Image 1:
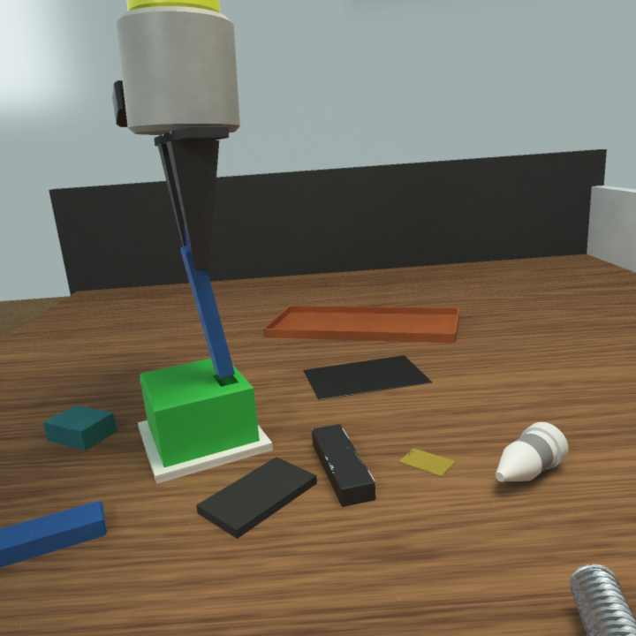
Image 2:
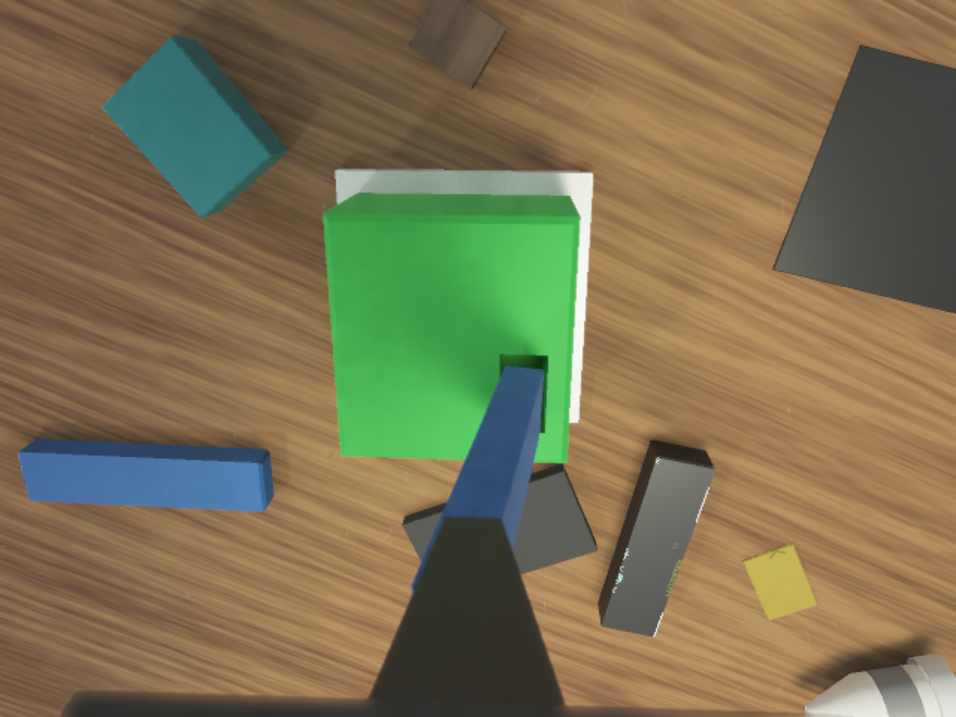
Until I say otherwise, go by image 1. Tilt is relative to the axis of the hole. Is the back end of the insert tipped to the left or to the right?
left
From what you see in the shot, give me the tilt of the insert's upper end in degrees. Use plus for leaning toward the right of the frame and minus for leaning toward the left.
-7°
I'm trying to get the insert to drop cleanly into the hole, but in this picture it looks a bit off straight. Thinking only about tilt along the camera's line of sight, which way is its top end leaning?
Toward the camera
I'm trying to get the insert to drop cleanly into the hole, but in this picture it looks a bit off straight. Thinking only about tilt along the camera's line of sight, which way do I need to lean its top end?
Away from the camera
